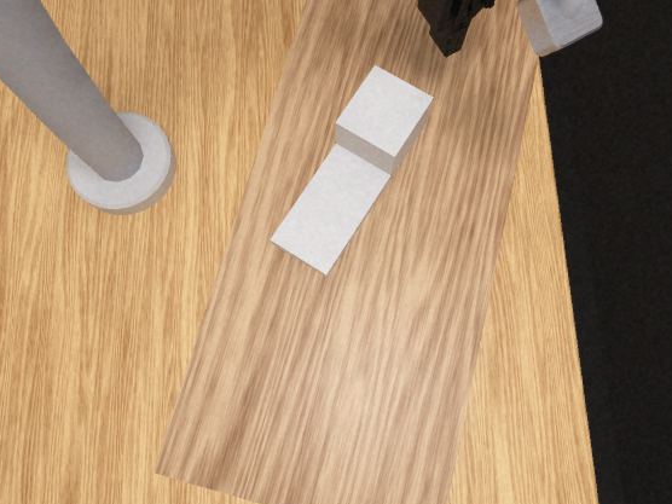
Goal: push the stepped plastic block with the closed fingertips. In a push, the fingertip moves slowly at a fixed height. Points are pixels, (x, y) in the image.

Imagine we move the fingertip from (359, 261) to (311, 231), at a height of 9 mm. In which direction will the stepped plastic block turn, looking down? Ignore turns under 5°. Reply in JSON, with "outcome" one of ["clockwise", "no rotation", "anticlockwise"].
{"outcome": "clockwise"}
